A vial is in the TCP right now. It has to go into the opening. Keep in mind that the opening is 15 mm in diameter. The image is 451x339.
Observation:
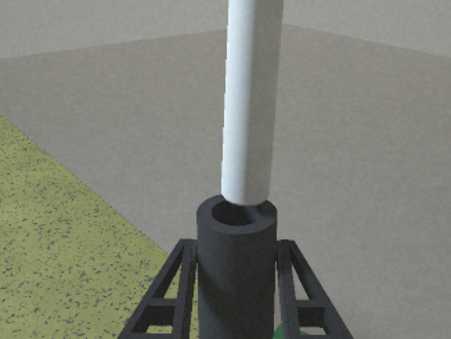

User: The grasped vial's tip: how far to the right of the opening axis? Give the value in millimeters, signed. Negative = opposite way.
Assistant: 2
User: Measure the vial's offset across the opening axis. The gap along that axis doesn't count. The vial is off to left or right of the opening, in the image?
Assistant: Right
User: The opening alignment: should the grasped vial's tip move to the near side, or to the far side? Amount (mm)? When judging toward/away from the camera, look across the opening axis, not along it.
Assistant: 4 mm to the near side
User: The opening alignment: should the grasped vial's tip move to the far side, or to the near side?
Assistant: near side
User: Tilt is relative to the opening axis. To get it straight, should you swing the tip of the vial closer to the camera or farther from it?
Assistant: closer
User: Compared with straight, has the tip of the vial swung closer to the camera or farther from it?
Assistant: farther
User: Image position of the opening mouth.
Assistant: (237, 211)
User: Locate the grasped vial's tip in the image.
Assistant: (245, 194)
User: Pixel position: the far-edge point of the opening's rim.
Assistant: (237, 199)
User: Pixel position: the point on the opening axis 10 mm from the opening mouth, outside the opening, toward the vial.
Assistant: (237, 180)
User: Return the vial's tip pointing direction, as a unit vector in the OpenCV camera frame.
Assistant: [-0.05, 0.95, 0.32]
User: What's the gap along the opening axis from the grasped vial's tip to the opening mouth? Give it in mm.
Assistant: 3 mm
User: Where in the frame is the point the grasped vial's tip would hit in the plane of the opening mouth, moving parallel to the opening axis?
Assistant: (245, 205)
